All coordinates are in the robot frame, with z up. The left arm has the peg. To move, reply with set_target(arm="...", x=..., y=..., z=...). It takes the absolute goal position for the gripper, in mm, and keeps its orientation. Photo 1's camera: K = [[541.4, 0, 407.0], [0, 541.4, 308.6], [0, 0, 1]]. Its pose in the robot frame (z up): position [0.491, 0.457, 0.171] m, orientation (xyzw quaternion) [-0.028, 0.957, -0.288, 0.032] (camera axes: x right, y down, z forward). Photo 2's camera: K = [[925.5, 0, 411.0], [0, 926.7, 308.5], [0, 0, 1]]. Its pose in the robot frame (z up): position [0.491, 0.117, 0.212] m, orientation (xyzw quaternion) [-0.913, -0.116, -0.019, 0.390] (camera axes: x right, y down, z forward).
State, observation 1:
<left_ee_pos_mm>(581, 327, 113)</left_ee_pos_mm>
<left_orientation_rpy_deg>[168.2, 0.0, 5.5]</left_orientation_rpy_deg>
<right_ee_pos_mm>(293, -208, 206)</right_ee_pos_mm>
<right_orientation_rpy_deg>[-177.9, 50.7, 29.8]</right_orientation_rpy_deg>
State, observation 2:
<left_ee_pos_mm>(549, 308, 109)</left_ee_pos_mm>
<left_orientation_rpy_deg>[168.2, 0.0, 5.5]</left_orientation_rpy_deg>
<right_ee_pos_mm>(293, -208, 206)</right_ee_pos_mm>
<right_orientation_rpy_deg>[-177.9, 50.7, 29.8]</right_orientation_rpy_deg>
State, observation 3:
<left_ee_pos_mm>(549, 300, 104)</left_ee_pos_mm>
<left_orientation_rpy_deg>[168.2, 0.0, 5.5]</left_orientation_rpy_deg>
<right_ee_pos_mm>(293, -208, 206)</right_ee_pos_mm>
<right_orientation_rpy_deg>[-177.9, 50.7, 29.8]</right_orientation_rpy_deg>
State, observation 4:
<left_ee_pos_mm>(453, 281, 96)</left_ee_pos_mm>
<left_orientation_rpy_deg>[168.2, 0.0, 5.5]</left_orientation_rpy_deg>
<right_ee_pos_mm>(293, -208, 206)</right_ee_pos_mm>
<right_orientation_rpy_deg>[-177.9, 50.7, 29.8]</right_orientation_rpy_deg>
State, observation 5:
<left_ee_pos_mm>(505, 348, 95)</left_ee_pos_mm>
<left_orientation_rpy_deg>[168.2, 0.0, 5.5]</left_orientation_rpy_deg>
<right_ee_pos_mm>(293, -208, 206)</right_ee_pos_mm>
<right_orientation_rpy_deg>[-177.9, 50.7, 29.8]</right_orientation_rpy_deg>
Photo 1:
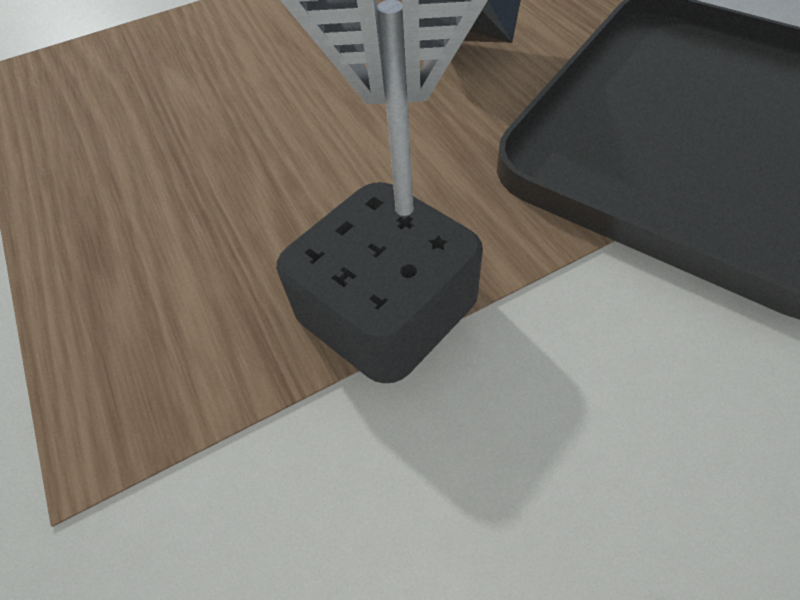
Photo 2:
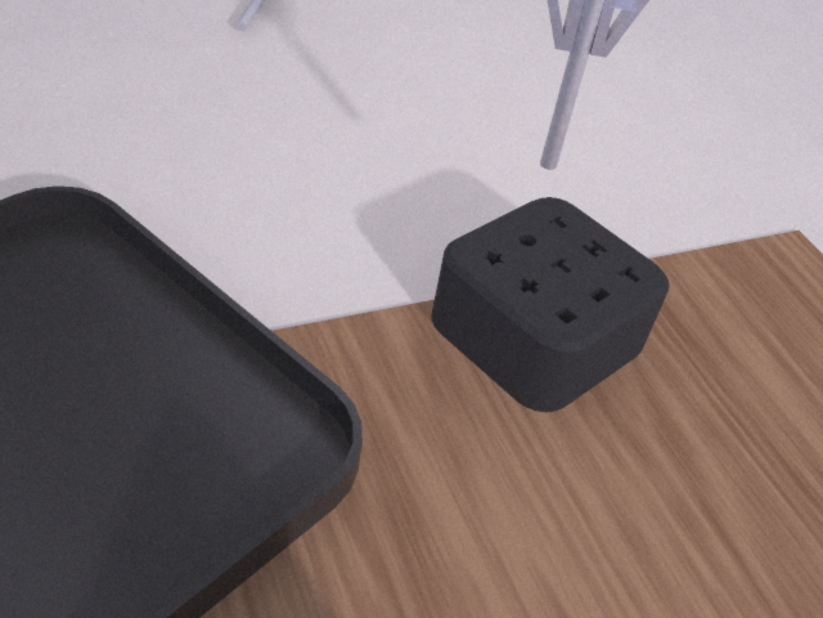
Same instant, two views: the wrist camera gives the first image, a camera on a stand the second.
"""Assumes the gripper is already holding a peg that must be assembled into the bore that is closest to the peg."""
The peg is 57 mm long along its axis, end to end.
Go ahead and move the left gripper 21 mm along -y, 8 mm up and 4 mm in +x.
set_target(arm="left", x=509, y=327, z=103)
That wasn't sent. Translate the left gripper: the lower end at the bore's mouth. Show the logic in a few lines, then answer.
Now at (505, 348, 95)
Move by (0, 0, -29)
x: 505 + 0 = 505
y: 348 + 0 = 348
z: 95 - 29 = 66
Answer: set_target(arm="left", x=505, y=348, z=66)
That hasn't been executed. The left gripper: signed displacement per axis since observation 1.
(-76, 21, -18)
